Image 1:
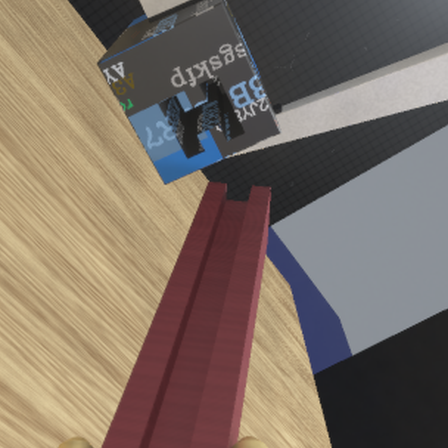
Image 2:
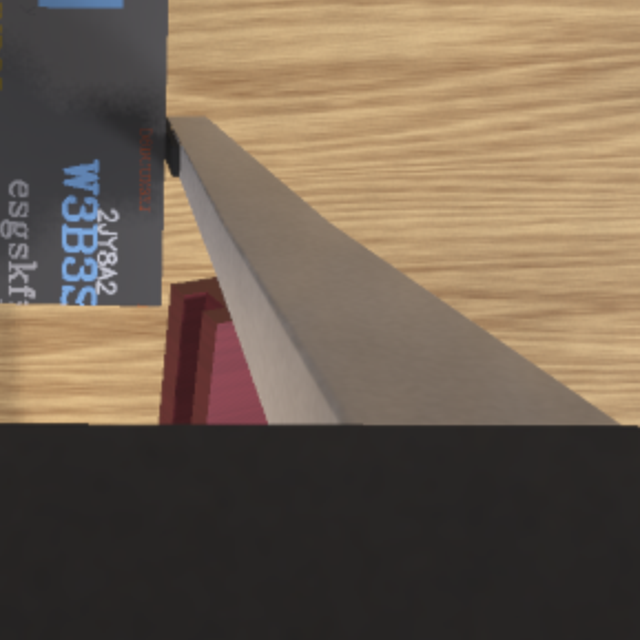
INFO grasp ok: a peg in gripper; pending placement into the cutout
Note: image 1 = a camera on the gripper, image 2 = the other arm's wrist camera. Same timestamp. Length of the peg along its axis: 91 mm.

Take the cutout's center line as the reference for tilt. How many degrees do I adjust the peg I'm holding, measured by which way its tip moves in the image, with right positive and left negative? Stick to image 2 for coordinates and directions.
-3°
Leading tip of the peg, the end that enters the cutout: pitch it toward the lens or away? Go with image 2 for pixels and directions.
Away
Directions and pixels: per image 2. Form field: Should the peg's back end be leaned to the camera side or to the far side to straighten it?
The back end should be leaned 10° to the camera side.
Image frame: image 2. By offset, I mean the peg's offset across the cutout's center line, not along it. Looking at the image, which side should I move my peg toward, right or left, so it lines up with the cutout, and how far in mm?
Left, 23 mm
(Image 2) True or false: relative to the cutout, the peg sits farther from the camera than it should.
True
